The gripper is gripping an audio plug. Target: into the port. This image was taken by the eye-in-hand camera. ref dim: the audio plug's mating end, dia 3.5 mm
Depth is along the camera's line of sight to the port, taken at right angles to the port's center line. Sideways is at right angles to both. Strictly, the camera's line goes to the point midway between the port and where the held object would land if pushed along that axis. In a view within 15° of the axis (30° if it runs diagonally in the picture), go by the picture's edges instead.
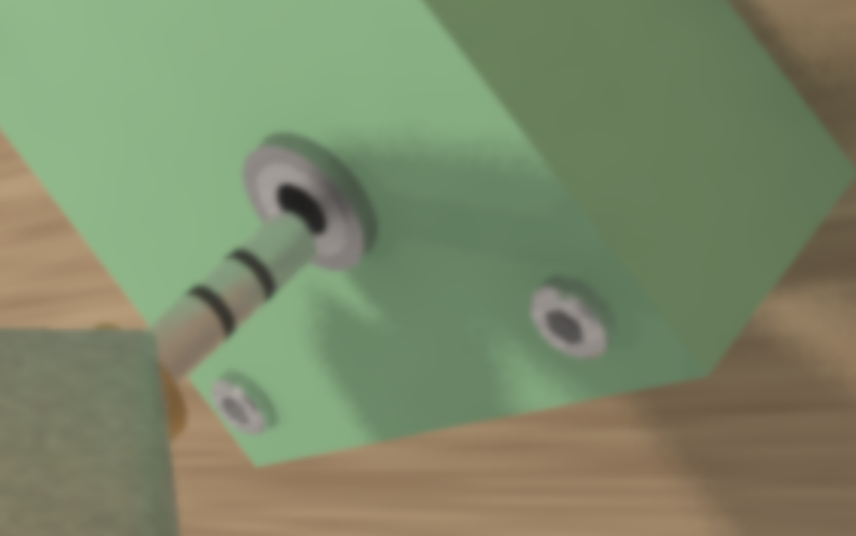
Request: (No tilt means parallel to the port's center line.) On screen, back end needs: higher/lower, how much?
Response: Lower, 2.0°
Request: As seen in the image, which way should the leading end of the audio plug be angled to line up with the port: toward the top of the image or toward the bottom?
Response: top
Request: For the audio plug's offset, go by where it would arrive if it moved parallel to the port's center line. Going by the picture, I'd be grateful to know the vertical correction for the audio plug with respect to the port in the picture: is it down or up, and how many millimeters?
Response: Up, 0.8 mm
